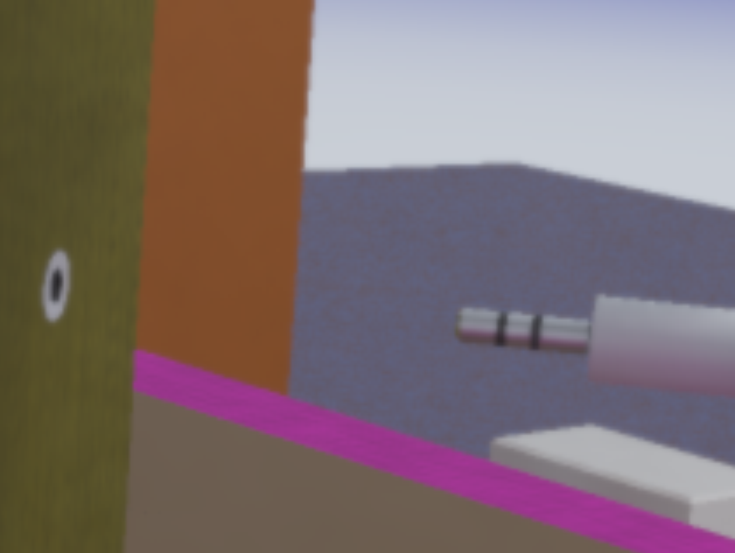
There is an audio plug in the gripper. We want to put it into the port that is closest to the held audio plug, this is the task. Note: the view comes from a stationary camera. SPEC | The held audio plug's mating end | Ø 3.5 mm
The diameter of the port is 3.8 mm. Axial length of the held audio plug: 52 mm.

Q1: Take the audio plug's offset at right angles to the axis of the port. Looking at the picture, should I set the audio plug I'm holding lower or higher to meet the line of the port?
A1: lower

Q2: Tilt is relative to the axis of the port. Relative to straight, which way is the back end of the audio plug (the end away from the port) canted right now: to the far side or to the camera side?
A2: Far side

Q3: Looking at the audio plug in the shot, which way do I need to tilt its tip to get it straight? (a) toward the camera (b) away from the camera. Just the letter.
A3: b

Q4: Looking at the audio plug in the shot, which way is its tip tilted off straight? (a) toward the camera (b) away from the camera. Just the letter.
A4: a
